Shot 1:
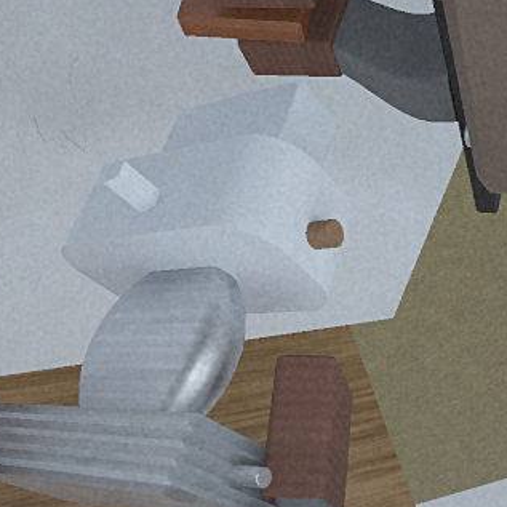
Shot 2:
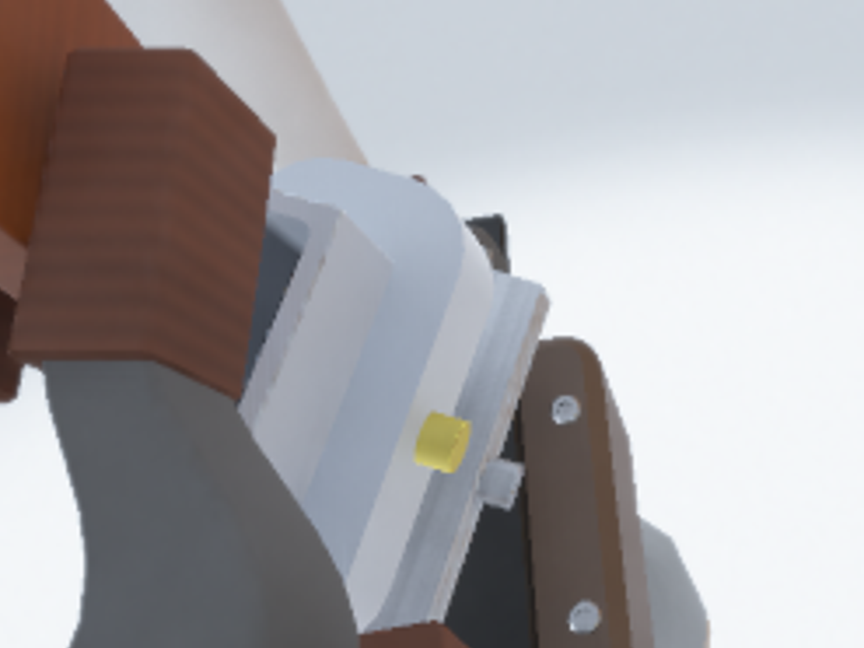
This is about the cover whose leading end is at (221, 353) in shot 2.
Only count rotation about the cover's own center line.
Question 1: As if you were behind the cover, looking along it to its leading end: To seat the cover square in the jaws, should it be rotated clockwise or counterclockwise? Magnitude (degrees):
25 deg clockwise
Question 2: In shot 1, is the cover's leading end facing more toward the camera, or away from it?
Away
